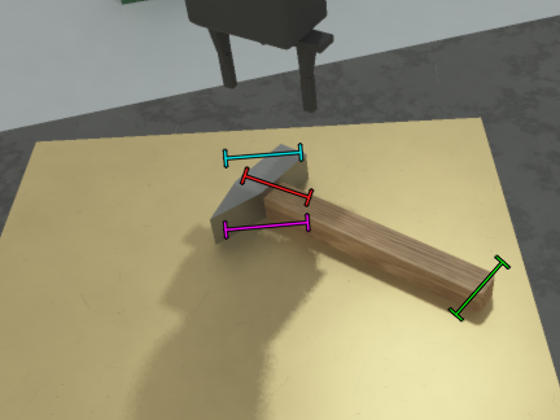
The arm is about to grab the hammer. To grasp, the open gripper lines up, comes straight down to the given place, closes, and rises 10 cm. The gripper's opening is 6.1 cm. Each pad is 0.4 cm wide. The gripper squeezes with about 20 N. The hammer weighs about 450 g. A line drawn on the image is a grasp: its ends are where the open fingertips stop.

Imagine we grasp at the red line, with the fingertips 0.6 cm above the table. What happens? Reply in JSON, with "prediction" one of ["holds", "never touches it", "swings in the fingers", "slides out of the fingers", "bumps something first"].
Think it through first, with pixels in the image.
Open fingertips: (244, 175) and (309, 197)
Way in: clear.
The fingers overlap it by 2.0 cm from their tips.
Width at the pads: 2.5 cm
Once gripped, the pads press on it about 5° from head-on.
Weight: about 450 g
Center of mass: (275, 194), 1.8 cm horizontally from the middle of where it's gripped
The pads can hold that.
Answer: {"prediction": "holds"}
